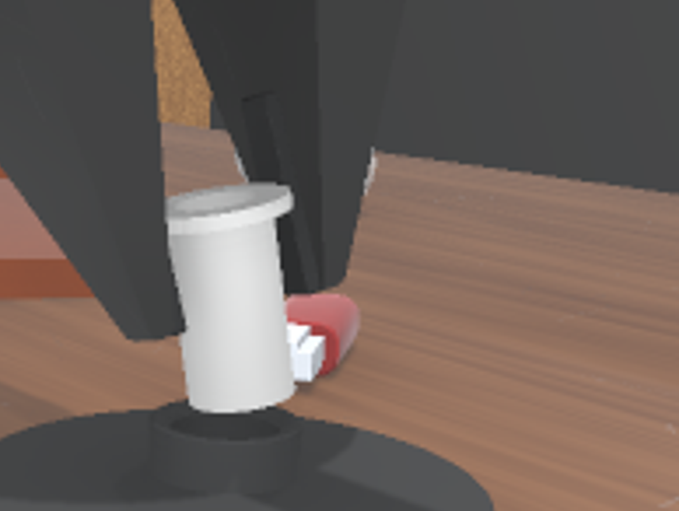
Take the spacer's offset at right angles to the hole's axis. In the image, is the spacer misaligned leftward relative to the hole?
No

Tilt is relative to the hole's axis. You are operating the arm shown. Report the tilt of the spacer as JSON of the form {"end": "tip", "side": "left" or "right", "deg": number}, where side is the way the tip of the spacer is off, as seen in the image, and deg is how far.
{"end": "tip", "side": "right", "deg": 10}

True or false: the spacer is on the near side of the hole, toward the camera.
True

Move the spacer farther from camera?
Yes

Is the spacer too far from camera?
No
